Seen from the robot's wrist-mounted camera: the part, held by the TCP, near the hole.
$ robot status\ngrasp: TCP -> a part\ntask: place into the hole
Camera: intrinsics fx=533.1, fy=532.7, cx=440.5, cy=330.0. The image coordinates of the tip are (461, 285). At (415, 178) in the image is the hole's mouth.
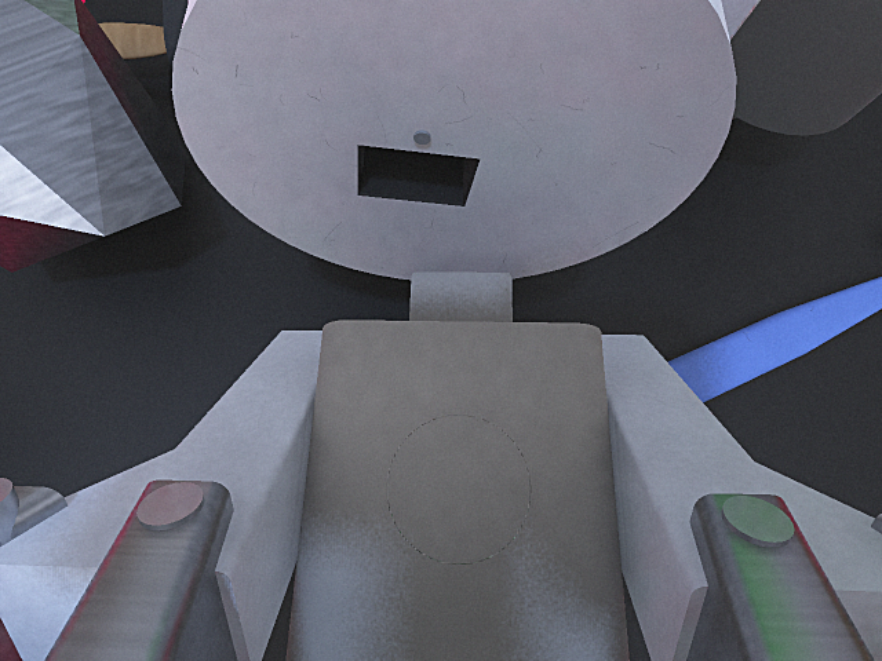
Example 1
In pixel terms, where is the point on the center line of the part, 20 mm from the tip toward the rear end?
(459, 419)

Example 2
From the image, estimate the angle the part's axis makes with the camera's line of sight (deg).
64

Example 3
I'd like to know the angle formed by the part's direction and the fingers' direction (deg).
44

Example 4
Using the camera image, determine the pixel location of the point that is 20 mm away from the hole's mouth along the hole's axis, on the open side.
(408, 320)

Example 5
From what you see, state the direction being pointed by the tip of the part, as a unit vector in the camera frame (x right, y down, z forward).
[0.03, -0.94, 0.35]

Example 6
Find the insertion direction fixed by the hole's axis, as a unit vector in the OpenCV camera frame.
[0.03, -0.94, 0.35]

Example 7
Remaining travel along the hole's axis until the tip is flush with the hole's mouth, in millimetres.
9 mm

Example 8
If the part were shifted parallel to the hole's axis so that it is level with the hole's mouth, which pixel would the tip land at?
(461, 235)

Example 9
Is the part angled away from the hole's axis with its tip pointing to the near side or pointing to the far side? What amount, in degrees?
0 degrees

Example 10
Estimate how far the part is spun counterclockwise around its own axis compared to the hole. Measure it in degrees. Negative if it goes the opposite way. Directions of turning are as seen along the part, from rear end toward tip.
10

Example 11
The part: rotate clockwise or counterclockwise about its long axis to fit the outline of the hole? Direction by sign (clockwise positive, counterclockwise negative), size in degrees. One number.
10

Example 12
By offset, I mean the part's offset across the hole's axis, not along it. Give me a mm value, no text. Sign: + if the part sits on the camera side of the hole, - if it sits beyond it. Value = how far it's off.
-14

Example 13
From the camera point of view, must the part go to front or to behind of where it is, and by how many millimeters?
To front, 14 mm
